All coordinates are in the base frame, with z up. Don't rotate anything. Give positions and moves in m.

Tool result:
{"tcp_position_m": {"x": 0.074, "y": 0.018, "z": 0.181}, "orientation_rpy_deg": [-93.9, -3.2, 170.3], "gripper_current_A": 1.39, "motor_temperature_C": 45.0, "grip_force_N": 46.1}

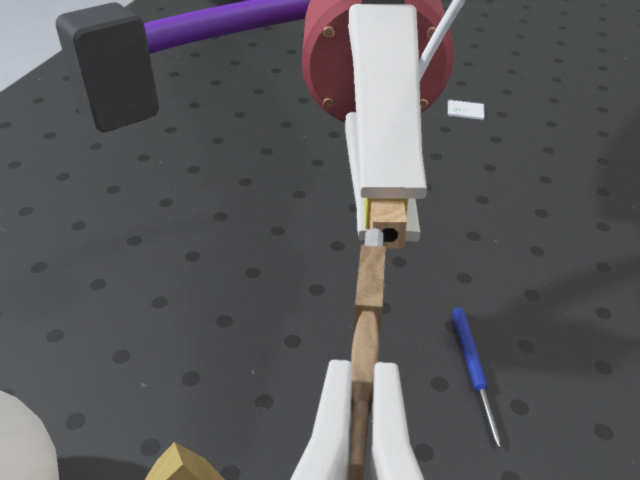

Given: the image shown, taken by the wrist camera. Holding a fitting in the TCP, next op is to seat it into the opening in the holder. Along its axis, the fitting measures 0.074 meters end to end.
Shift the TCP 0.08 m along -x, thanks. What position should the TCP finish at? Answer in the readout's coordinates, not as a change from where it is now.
{"x": -0.006, "y": 0.018, "z": 0.181}
